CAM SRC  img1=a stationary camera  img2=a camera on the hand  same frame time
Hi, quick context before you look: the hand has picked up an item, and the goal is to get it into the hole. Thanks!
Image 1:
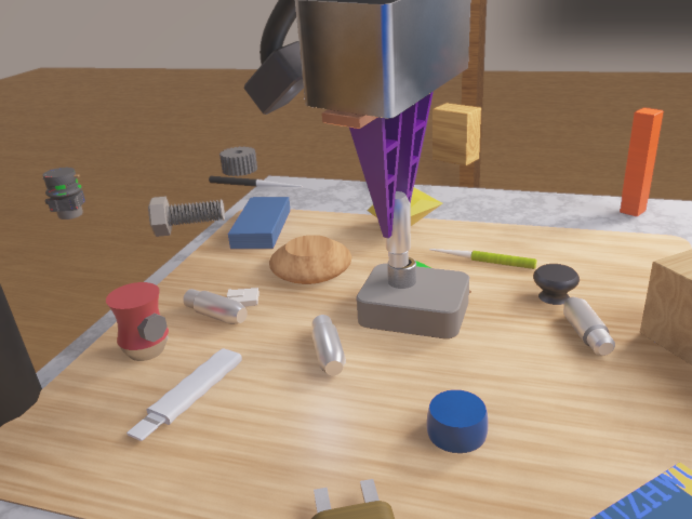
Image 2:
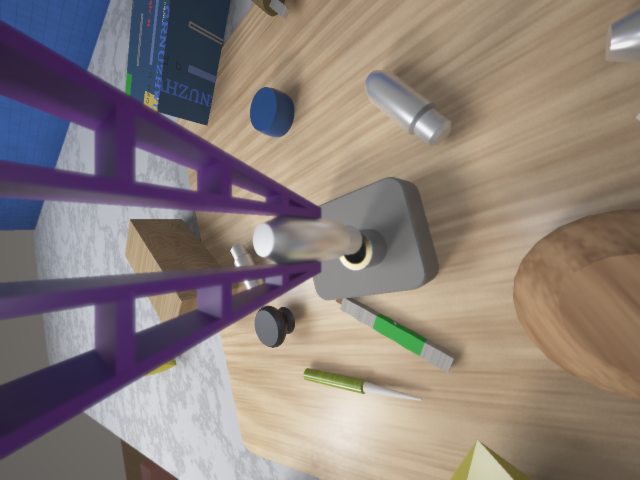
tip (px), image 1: (398, 264)
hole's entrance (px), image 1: (401, 262)
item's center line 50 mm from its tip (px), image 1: (397, 198)
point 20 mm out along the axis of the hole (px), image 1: (401, 236)
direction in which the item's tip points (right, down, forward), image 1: [0.06, 0.85, 0.52]
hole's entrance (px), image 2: (354, 250)
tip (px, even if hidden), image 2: (352, 239)
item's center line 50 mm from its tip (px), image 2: (268, 239)
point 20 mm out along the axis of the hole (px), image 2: (328, 254)
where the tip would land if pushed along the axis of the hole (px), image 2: (353, 239)
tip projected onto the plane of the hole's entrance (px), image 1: (398, 265)

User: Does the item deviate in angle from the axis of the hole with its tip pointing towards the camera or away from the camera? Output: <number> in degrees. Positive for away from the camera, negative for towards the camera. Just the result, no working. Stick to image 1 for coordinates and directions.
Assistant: 4

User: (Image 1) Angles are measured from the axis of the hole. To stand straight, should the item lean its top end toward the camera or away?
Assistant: away

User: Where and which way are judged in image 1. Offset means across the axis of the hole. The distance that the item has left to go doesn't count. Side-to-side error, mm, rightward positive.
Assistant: -2.2 mm

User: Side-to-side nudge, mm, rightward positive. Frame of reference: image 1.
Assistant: 2.2 mm

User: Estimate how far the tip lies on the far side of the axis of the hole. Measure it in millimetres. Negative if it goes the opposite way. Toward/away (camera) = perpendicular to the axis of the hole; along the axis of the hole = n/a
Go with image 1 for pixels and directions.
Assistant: -4.6

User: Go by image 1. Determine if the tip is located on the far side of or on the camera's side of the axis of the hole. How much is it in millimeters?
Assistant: camera's side, 4.6 mm
